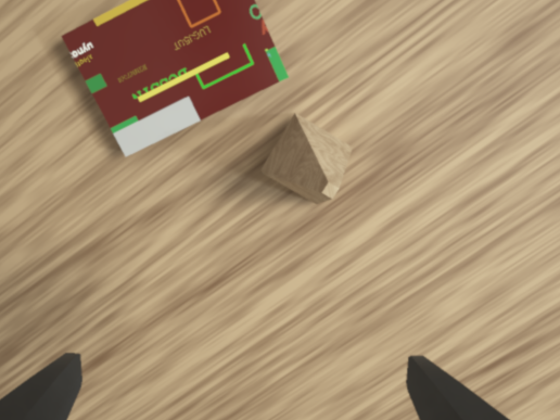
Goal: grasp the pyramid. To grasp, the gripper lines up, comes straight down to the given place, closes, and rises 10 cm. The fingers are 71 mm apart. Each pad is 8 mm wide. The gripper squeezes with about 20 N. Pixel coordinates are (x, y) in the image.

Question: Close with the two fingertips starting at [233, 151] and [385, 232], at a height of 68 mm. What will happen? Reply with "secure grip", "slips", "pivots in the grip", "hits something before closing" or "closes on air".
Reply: secure grip
